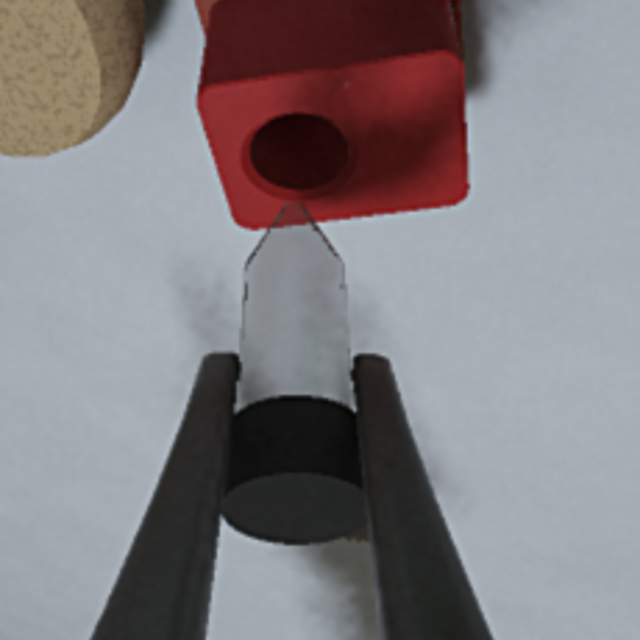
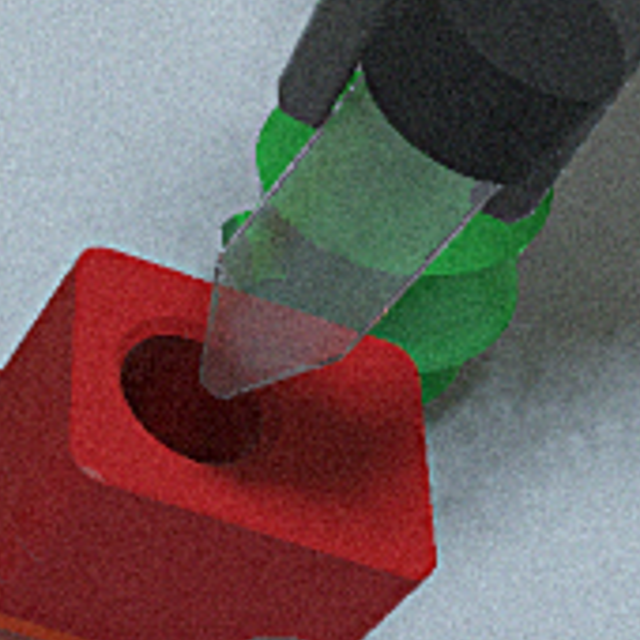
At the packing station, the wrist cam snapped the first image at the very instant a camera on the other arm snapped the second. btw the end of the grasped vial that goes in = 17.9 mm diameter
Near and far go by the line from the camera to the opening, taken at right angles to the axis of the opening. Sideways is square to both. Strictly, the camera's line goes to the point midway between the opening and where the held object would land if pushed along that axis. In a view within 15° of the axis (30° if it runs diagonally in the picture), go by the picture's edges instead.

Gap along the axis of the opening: 8.1 mm
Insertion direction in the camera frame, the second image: [-0.34, 0.58, 0.74]
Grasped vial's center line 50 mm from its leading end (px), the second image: [461, 94]
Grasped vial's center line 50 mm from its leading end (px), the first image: [296, 440]
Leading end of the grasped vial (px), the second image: [216, 382]
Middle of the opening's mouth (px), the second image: [198, 390]
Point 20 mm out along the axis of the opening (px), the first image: [297, 232]
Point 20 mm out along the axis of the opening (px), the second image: [279, 289]
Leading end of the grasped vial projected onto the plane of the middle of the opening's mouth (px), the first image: [294, 181]
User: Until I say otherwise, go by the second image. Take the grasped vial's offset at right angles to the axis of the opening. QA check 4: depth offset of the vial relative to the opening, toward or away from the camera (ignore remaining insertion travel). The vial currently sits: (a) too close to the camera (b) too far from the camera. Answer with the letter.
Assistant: a
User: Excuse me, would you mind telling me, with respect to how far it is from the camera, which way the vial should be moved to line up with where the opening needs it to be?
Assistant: Farther from the camera
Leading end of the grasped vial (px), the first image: [293, 210]
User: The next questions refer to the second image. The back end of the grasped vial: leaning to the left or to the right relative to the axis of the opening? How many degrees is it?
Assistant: Right, 1 deg
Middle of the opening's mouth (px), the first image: [298, 158]
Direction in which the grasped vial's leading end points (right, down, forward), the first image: [0.01, -0.72, 0.69]
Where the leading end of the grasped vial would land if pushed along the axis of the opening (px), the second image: [184, 421]
